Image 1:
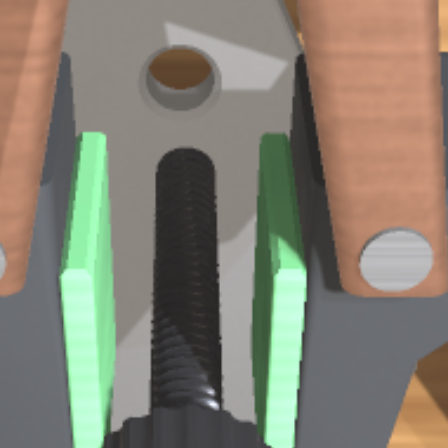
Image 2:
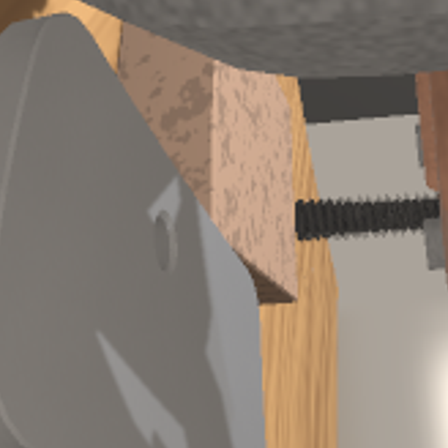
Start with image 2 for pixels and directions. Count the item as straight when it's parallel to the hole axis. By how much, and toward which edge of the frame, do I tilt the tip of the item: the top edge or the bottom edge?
2° toward the bottom edge

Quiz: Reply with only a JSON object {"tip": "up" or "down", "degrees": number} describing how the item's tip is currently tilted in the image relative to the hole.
{"tip": "up", "degrees": 2}

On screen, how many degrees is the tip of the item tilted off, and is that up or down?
2°, up

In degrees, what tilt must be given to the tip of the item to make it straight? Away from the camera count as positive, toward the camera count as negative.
+2°

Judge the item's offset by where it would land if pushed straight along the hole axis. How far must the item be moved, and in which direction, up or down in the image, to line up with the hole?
1.2 mm down
